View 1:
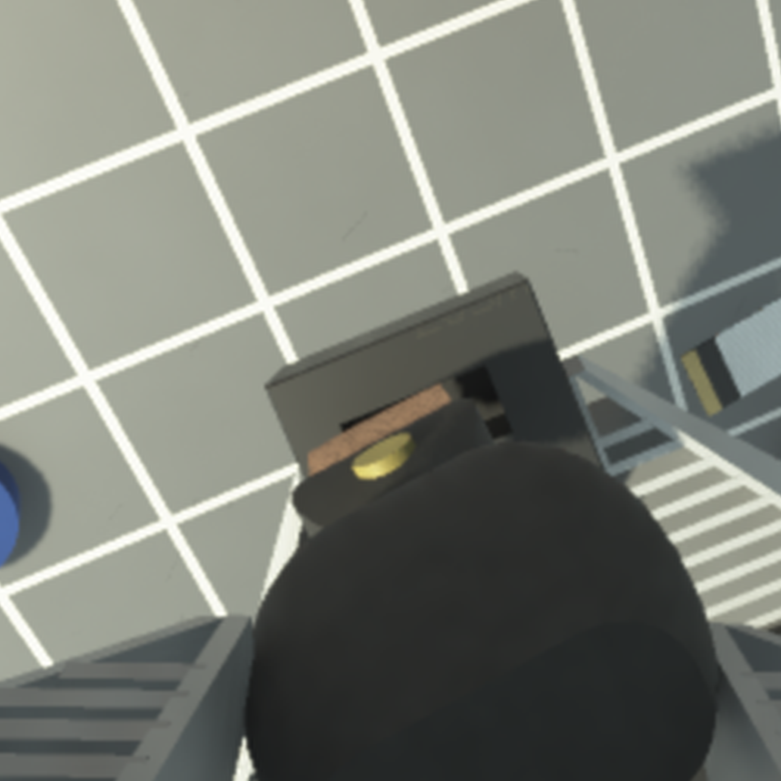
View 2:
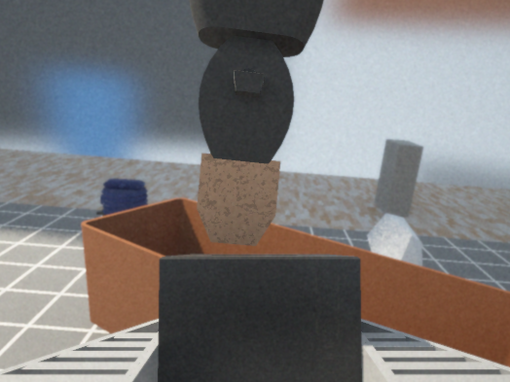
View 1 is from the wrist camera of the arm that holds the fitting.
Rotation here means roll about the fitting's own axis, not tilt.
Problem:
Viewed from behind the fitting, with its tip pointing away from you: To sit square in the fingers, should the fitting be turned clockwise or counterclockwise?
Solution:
clockwise

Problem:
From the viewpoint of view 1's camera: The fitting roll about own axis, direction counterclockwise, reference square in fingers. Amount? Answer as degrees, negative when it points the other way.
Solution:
27

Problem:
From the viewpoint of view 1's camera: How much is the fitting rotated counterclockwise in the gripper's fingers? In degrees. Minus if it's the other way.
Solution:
27
